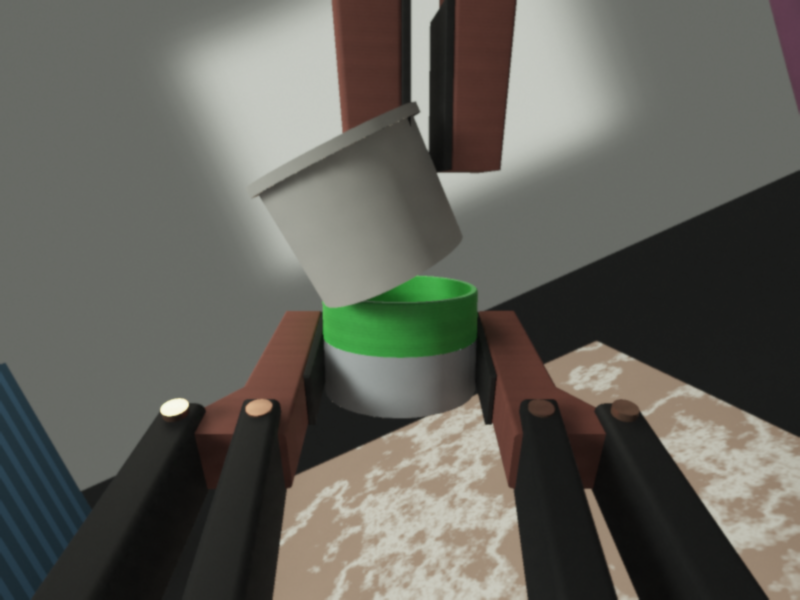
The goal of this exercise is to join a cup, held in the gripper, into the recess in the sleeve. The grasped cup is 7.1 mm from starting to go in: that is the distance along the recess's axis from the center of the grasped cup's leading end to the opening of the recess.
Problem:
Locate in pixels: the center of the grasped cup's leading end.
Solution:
[392, 267]
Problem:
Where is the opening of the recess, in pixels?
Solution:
[400, 287]
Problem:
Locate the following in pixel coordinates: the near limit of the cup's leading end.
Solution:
[395, 287]
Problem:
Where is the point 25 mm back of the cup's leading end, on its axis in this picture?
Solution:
[334, 153]
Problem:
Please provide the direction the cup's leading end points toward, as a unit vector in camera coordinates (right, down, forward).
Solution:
[0.44, 0.86, 0.27]
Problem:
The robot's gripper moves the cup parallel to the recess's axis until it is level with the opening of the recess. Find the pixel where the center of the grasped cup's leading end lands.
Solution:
[392, 301]
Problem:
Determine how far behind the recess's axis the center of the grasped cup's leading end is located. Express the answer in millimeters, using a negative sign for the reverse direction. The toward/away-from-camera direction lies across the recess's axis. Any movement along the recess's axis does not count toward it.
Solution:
-16.8
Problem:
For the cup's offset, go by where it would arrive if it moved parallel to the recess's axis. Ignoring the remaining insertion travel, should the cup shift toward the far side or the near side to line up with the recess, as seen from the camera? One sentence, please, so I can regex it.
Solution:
It should shift toward the far side.
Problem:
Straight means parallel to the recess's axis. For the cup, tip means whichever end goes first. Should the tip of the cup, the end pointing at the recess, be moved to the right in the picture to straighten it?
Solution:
No
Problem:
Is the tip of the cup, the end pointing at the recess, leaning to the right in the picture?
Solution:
Yes
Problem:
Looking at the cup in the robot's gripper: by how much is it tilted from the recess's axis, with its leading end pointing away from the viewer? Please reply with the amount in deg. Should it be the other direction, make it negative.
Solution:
5
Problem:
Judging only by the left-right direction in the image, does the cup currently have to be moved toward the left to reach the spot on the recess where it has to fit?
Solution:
No
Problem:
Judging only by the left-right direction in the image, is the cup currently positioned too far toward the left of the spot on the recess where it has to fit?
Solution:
Yes
